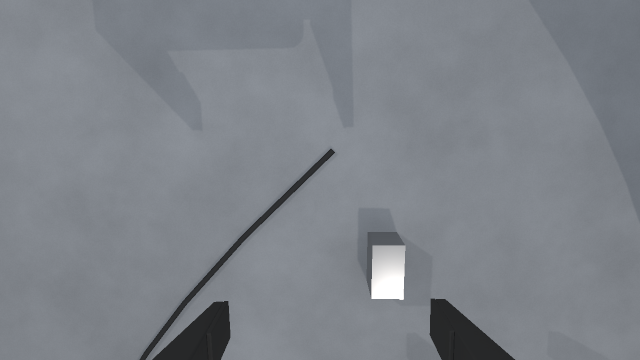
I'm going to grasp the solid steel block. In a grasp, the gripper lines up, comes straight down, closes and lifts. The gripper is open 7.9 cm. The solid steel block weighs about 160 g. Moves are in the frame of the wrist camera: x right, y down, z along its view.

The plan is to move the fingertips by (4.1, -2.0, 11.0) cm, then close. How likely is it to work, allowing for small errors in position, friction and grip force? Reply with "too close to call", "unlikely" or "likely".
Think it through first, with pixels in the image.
Open fingertips: (326, 230) and (442, 229)
Their height above the table: 0.5 cm
Way in: clear.
The fingers overlap it by 2.4 cm from their tips.
Width at the pads: 1.9 cm
Once gripped, the pads press on it head-on.
Weight: about 160 g
Center of mass: (384, 264), 1.7 cm horizontally from the middle of where it's gripped
The pads can hold that.
Answer: likely
